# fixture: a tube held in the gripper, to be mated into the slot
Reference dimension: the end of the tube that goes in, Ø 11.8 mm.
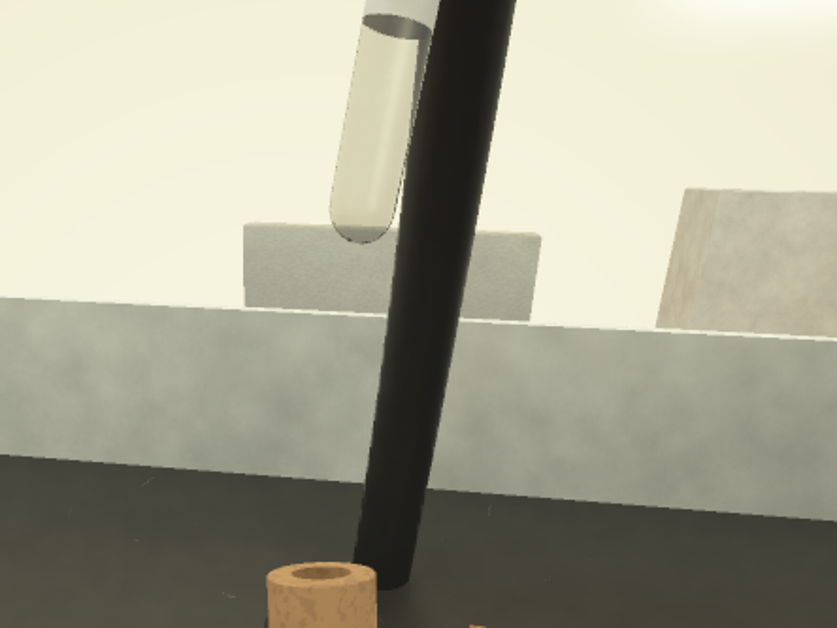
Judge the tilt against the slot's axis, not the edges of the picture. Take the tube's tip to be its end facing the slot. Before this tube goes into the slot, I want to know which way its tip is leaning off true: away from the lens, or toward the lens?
Away from the lens
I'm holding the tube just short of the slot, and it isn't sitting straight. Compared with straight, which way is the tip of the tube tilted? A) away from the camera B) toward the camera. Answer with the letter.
A
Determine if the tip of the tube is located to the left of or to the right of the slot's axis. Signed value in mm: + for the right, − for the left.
8.1
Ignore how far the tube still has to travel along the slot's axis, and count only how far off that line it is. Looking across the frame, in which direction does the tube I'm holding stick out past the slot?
To the right.
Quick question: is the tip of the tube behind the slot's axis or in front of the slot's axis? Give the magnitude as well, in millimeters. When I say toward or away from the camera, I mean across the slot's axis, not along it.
in front, 9.8 mm
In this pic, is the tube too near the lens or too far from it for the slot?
Too near
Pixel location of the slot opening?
(321, 572)
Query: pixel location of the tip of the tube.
(355, 242)
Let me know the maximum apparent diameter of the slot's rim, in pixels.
60 px
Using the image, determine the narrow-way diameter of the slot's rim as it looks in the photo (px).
13 px
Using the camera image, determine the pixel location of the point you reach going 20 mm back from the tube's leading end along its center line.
(379, 118)
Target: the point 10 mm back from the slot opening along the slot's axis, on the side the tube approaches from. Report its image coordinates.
(319, 525)
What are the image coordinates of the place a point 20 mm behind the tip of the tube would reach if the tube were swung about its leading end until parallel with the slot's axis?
(353, 121)
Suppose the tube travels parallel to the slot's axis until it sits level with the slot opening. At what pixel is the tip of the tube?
(362, 582)
